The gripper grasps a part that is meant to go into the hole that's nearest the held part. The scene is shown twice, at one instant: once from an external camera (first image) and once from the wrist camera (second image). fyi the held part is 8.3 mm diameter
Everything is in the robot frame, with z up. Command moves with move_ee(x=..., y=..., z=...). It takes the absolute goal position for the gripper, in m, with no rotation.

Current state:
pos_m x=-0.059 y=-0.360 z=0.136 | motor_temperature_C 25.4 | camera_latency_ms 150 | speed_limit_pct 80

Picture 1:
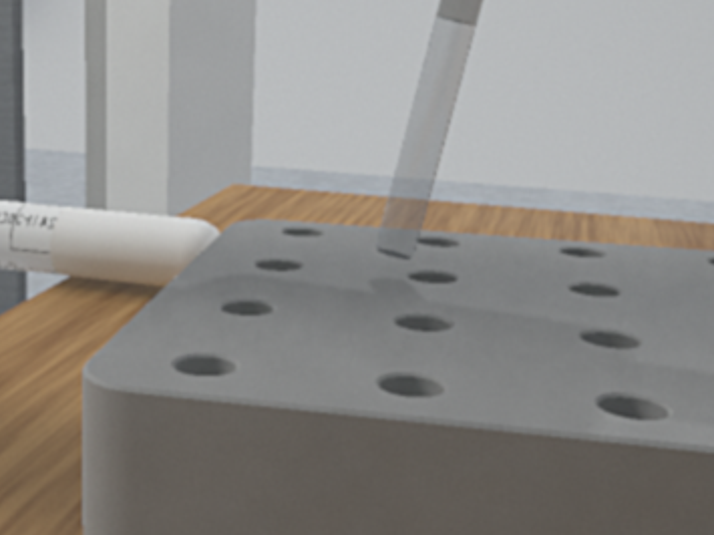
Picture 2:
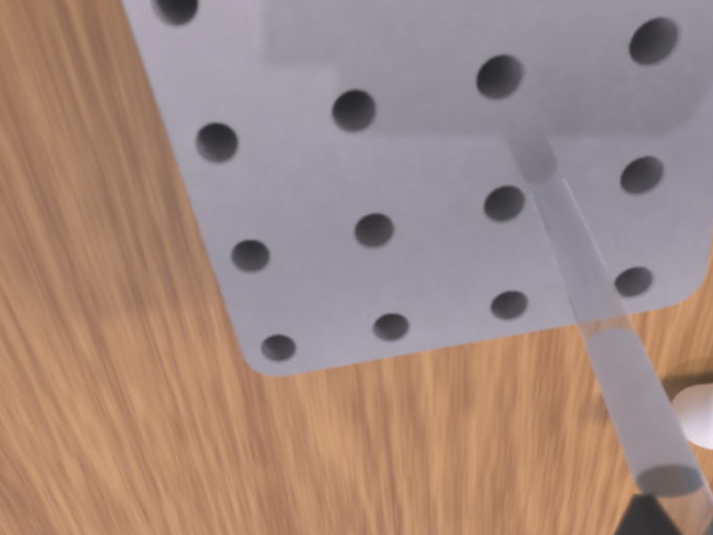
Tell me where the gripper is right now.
x=-0.059 y=-0.360 z=0.136

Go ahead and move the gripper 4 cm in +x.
move_ee(x=-0.019, y=-0.360, z=0.136)
